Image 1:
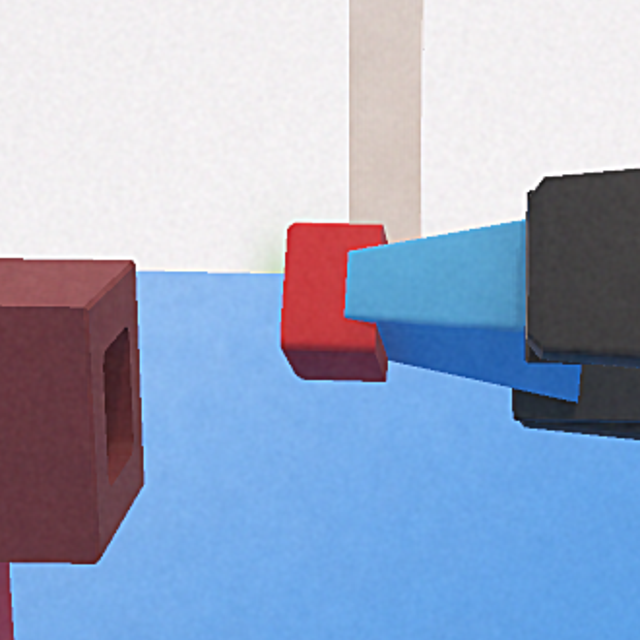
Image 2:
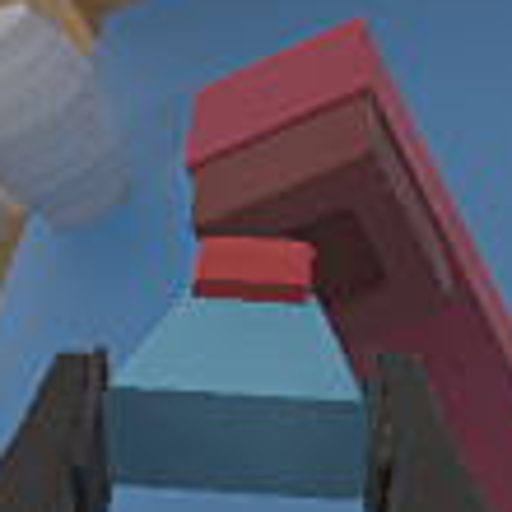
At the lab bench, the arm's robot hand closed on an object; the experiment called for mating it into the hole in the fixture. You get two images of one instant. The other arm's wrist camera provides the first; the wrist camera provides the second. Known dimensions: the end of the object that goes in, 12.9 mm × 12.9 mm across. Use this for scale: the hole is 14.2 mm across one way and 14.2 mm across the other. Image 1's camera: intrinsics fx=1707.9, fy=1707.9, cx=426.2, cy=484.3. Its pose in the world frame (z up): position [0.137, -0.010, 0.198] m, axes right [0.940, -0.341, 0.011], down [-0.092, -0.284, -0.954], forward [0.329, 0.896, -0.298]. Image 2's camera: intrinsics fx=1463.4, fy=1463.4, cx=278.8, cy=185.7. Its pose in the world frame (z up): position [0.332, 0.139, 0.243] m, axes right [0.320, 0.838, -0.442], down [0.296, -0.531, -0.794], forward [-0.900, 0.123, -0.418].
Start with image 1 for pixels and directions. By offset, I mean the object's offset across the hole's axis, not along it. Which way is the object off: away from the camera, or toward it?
toward
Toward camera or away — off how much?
6 mm toward the camera.
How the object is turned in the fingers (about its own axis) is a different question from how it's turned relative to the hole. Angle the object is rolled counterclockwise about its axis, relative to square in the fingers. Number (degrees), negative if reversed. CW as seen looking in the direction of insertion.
-2
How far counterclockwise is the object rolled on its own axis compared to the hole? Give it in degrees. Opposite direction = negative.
-28
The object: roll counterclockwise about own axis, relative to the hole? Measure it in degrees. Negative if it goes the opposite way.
-28
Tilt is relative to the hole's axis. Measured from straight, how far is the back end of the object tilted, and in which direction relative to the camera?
4°, toward the camera
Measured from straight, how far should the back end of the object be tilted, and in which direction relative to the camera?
4°, away from the camera
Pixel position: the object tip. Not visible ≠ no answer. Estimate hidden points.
(292, 302)
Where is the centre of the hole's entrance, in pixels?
(119, 404)
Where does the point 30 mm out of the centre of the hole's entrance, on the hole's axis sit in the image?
(408, 409)
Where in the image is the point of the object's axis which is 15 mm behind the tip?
(443, 307)
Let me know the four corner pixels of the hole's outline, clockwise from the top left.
(128, 323), (134, 451), (108, 490), (102, 353)
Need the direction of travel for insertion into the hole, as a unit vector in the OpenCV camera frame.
[-1.00, -0.02, 0.01]
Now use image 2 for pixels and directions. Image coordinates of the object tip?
(255, 284)
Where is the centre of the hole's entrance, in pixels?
(323, 267)
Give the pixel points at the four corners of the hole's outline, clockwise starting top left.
(249, 246), (349, 203), (395, 289), (298, 329)
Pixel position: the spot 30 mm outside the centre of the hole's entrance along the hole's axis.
(330, 406)
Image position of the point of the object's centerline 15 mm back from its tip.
(245, 361)
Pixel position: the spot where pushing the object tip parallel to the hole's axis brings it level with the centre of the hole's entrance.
(257, 207)
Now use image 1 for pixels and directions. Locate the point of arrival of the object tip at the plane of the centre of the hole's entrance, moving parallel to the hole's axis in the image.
(107, 300)
